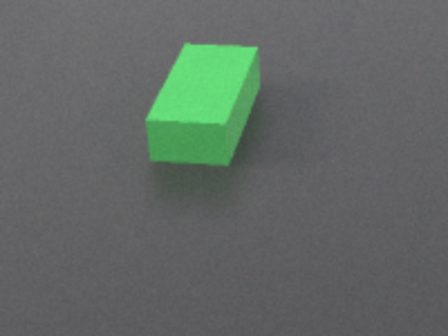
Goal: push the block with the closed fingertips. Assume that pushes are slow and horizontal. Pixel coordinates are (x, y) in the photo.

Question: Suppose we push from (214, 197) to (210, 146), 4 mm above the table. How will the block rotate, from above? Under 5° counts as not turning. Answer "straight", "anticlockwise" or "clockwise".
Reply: straight
